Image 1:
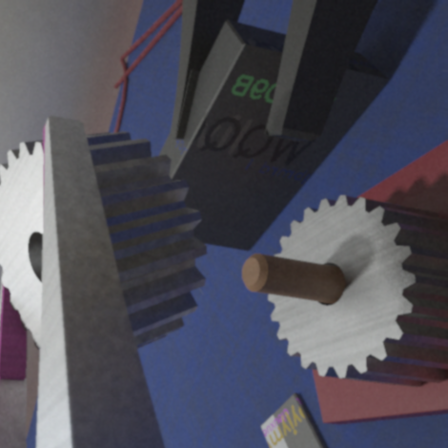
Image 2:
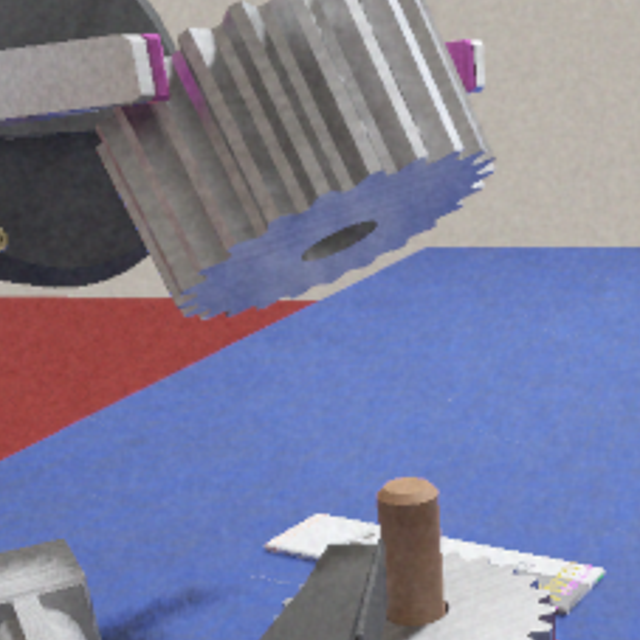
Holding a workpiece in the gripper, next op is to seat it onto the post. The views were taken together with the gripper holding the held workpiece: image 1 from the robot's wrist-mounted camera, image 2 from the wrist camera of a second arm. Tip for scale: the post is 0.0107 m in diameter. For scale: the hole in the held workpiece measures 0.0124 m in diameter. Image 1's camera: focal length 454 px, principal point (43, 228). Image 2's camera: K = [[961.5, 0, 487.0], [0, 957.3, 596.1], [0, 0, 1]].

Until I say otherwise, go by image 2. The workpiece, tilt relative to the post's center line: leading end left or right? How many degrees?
right, 21°
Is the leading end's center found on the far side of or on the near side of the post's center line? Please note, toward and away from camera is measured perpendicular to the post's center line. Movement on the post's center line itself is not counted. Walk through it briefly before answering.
Image 2: leading end at (339, 241), post at (406, 485)
Image 1: leading end at (122, 236), post at (250, 271)
Let g be the gap along the axis, d the offset away from image 2's camera, and s the offset to the right in image 2
s ≈ -7.3 mm
In image 2 it looks 36.5 mm out along the axis: 0.94 g + 0.35 d + 0.01 s = 36.5
In image 1 it looks -3.5 mm across the axis (down is positive): 1.0 d - 0.06 s = -3.5
Solving: g = 40.4 mm, d = -3.9 mm
Answer: near side
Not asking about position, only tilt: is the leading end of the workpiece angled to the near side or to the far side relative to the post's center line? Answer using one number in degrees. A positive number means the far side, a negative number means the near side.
-20
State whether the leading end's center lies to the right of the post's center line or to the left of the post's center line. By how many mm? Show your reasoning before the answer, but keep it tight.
Leading end at (339, 241), post at (406, 485)
Gap along the axis ≈ 40.6 mm
Pushed straight on, it lands at (364, 496)
Its miss has a component of 43.3 px left
Scale that way ≈ 5.93 px/mm
Offset = 43.3 / 5.93 = 7.3 mm
Answer: left, 7.3 mm
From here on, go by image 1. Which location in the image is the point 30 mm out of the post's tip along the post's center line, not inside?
(148, 255)
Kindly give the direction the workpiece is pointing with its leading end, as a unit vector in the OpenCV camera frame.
[0.85, -0.20, 0.48]
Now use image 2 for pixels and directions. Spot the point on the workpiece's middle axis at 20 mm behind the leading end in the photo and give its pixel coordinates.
(277, 110)
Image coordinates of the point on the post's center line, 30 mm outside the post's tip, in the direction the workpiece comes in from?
(393, 306)
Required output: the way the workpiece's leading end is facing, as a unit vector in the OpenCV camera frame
[0.43, 0.89, 0.16]
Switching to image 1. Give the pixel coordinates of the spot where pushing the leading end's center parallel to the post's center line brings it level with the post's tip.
(270, 261)
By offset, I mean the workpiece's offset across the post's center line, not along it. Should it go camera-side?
No.
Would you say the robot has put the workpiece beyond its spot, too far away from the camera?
No
